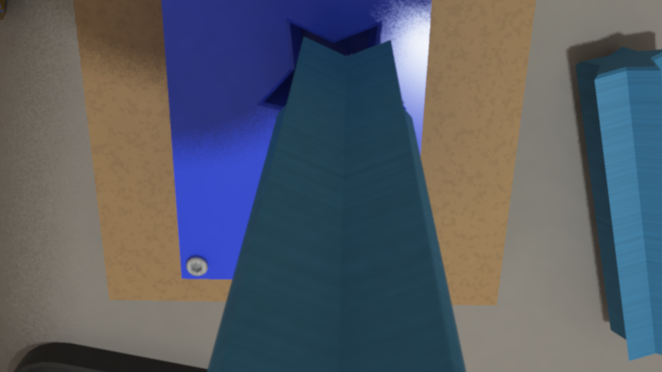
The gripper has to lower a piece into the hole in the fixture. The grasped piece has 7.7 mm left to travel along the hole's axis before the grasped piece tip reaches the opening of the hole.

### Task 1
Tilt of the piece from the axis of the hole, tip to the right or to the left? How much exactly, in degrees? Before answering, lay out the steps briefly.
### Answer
Tip at [345, 93]
50 mm back along its center line: [343, 170]
If it were straight, that would be at [345, 159]
The difference has a component of 1.8 px to the left
At about 4.62 px/mm, that's 1.8 / 4.62 = 0.4 mm
Its rear end leans asin(0.4 / 50) = 0° that way
Answer: 0°

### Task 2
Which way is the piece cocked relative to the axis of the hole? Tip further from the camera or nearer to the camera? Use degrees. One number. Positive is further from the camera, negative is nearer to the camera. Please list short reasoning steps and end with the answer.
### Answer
If it were straight, the piece would be seen about 16° from end-on
It's seen about 19° from end-on
Its rear end leans 19 - 16 = 3° further from the camera, so its tip points nearer to the camera
Answer: -3

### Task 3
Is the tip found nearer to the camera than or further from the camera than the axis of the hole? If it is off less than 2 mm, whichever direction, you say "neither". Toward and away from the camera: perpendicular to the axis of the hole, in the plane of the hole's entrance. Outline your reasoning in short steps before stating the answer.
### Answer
Tip at [345, 93], hole at [332, 83]
Gap along the axis ≈ 7.7 mm
Pushed straight in, it lands at [345, 85]
Its miss has a component of 1.9 px further from the camera
Scale that way ≈ 3.3 px/mm
Offset = 1.9 / 3.3 = 0.6 mm
Answer: neither
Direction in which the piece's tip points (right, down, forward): [-0.02, -0.43, 0.90]
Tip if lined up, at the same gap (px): [332, 90]
